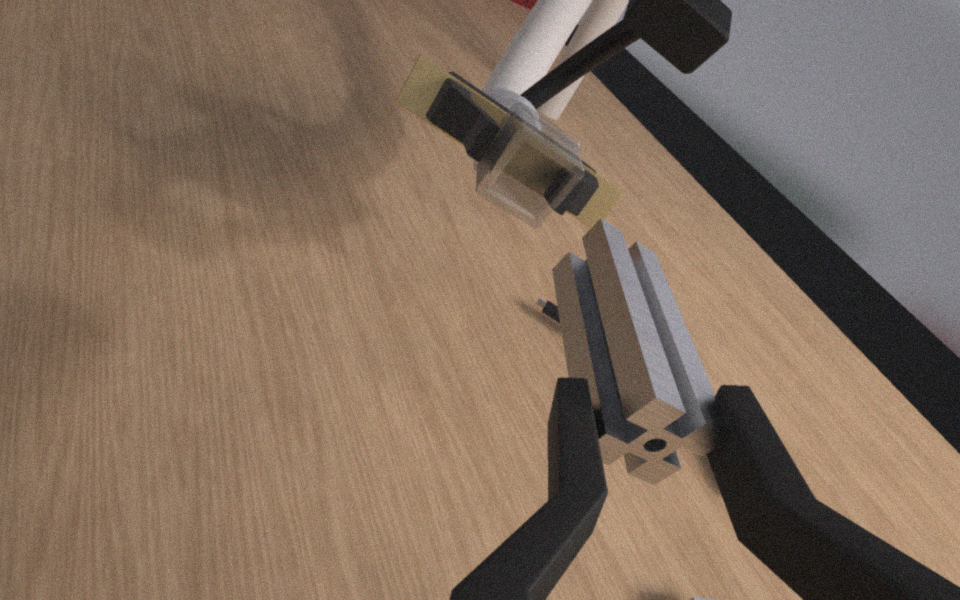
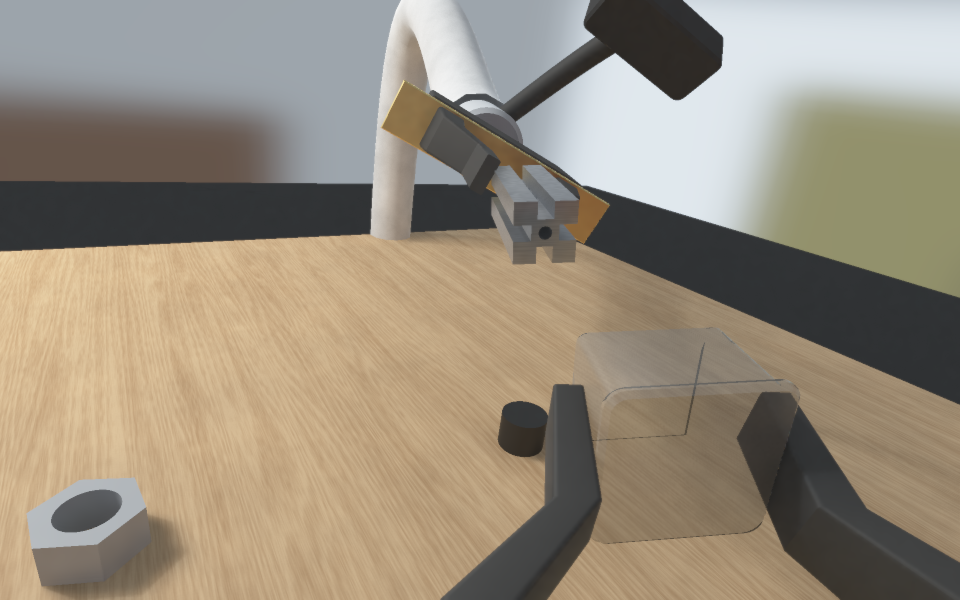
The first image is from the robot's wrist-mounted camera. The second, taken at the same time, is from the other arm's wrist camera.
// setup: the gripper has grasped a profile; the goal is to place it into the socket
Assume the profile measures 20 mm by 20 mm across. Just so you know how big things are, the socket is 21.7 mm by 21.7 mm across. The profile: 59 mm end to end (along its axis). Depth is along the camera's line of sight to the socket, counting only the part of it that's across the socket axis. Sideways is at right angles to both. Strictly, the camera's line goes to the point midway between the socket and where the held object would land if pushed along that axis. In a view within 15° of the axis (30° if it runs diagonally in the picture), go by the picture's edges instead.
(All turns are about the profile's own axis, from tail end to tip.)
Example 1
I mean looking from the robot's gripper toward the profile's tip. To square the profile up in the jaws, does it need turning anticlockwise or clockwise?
Anticlockwise
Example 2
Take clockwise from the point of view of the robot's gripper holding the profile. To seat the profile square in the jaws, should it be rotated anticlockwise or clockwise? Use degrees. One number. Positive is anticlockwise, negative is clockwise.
+30.9
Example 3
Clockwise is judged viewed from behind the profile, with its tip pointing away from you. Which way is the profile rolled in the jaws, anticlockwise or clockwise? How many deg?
30.9° clockwise
